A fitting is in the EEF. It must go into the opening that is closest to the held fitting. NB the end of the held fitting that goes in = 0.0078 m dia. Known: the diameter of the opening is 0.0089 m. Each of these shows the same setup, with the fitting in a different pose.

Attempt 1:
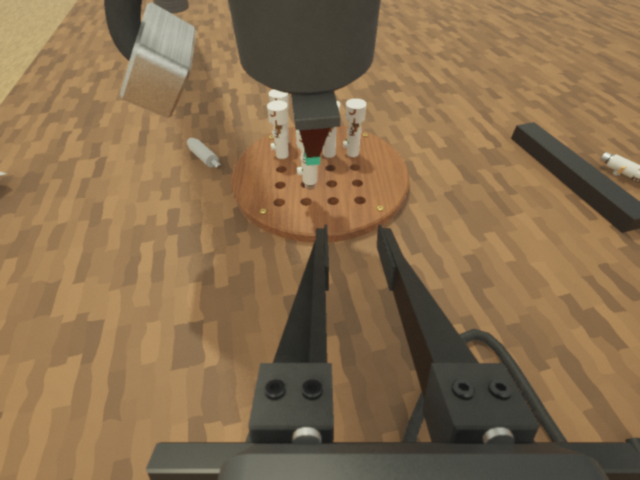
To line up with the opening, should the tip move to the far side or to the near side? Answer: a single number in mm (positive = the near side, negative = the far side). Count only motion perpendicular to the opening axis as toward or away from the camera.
+2.9

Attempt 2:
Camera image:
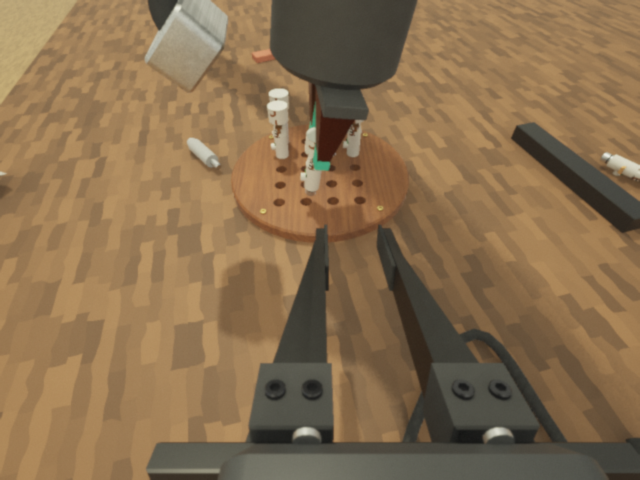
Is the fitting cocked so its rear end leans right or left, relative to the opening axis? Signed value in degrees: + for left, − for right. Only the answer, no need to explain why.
-7.0
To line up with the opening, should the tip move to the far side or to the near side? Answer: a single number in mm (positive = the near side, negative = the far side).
+0.4

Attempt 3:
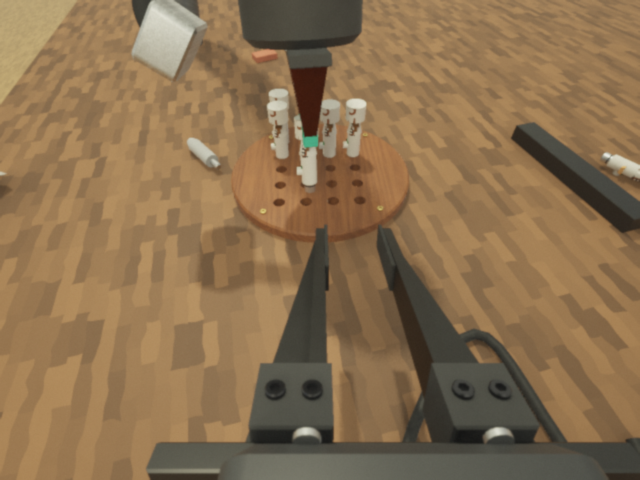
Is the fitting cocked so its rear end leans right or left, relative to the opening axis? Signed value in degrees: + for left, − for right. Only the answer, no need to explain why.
+0.9
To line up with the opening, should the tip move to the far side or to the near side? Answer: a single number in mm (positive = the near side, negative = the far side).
-1.1

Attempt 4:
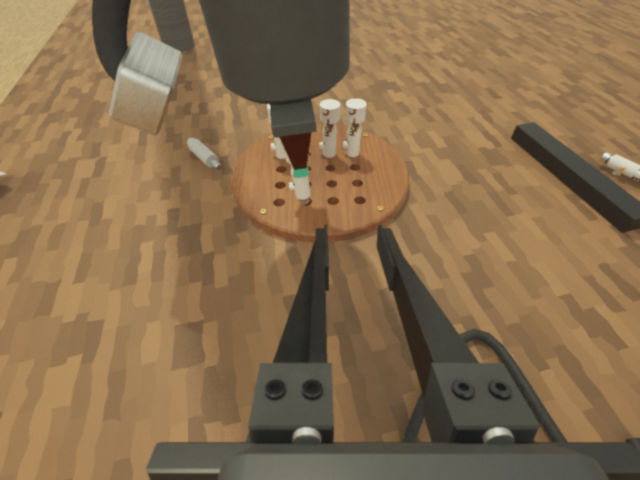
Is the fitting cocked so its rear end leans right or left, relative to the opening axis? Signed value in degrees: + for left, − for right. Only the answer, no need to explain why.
+3.6
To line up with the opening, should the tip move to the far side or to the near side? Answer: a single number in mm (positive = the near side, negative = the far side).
-3.2

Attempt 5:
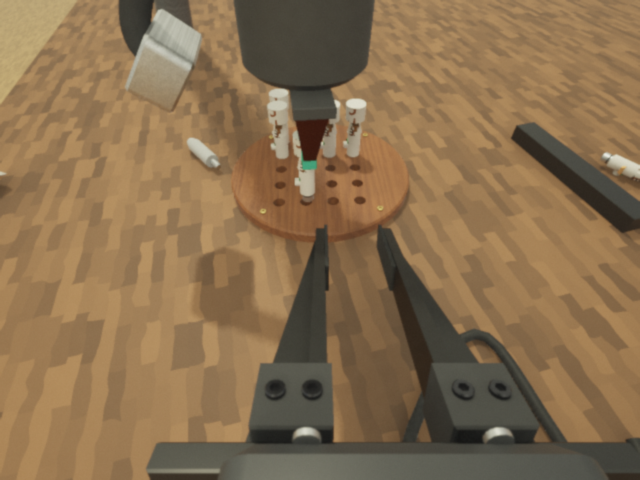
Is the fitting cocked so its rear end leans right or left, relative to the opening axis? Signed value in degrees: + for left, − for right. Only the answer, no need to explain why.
+0.1
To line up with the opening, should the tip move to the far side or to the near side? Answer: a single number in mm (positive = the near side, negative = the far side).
-2.4

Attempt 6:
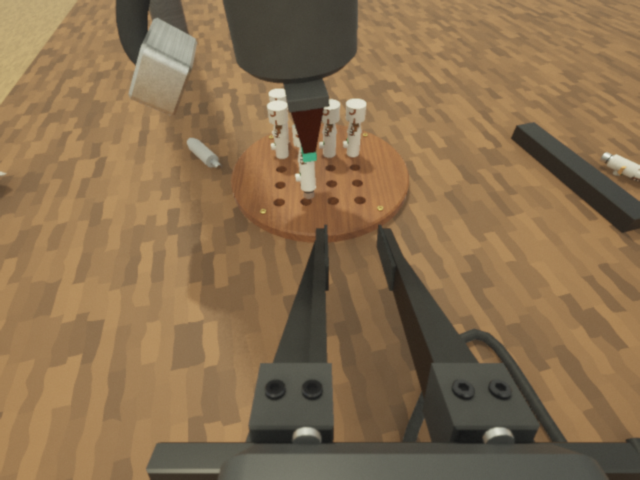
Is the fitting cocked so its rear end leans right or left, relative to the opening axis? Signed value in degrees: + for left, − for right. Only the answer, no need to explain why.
+1.5
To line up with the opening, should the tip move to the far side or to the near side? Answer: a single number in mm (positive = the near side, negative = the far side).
-0.8

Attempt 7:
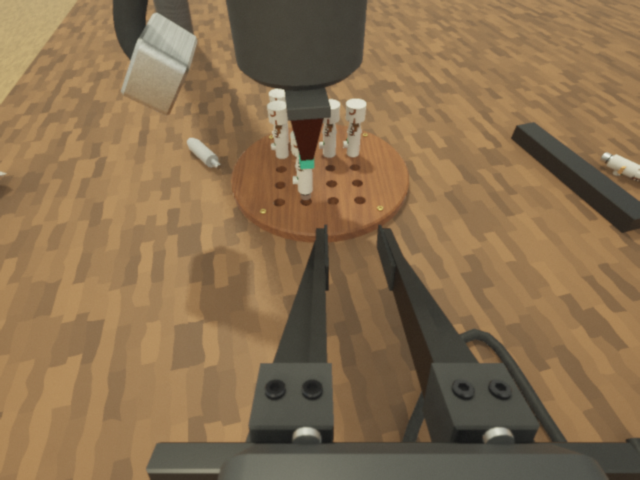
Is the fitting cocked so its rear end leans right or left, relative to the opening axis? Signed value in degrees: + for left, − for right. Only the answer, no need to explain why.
0.0
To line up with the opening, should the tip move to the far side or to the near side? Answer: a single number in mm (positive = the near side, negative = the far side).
0.0

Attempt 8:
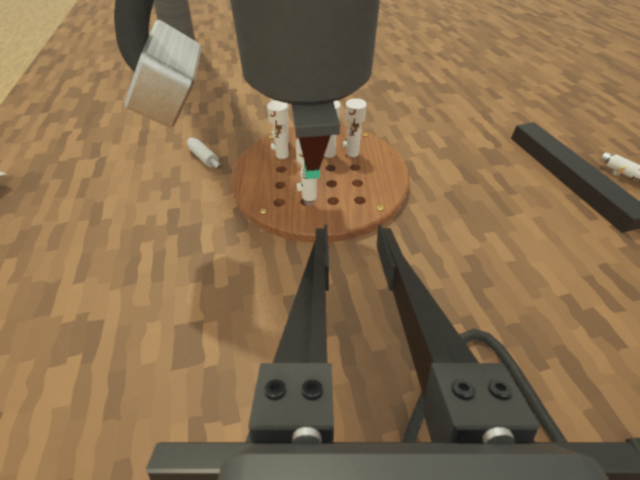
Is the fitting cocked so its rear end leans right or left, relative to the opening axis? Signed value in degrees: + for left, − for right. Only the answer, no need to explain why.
-0.5
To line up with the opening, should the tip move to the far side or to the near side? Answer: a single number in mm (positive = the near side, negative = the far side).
-5.2
